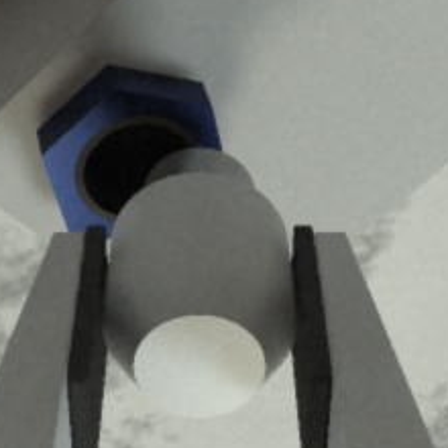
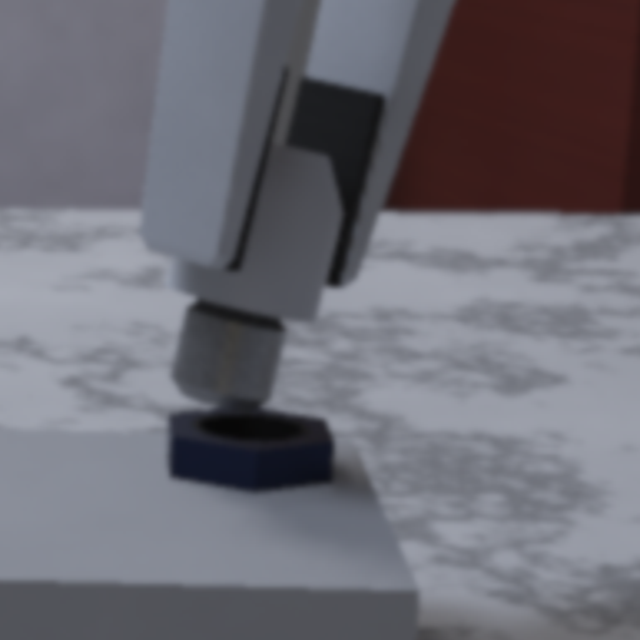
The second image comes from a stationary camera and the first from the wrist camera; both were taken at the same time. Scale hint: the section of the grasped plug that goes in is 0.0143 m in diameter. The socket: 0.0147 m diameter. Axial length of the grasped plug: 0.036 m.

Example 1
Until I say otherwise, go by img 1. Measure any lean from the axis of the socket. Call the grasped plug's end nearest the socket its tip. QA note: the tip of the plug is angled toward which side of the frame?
Right

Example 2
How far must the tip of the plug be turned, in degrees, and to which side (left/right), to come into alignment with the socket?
10 degrees, left

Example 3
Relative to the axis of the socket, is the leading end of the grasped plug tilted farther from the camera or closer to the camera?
Farther

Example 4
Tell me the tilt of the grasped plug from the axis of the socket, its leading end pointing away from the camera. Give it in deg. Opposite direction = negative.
7

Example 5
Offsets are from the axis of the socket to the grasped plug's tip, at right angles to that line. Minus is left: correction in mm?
-6.8 mm

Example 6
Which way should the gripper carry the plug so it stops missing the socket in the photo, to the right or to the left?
It should carry it to the left.

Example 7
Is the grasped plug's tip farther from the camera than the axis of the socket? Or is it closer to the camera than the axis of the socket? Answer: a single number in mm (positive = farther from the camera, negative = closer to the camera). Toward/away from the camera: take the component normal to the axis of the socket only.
2.3

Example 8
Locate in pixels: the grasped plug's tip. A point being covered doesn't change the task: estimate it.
(199, 188)

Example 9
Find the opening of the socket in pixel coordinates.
(138, 171)

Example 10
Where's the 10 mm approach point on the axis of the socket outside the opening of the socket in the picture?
(152, 216)

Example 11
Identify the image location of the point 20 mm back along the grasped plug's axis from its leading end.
(199, 278)

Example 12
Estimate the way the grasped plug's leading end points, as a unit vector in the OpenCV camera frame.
[0.00, -0.58, 0.81]

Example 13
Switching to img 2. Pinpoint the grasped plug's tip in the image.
(216, 402)

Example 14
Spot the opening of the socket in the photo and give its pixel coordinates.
(250, 426)

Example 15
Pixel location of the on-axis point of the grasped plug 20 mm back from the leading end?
(250, 260)

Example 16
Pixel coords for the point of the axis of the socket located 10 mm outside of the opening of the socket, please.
(254, 357)

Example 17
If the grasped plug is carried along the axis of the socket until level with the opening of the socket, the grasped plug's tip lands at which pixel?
(215, 434)

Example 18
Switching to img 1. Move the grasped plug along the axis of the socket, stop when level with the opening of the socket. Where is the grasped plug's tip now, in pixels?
(192, 169)

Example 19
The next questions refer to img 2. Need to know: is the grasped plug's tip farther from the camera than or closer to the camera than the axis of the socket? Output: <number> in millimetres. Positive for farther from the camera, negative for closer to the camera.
-5.3

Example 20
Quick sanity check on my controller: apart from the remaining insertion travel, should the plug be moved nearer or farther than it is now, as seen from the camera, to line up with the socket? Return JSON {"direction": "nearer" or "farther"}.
{"direction": "farther"}
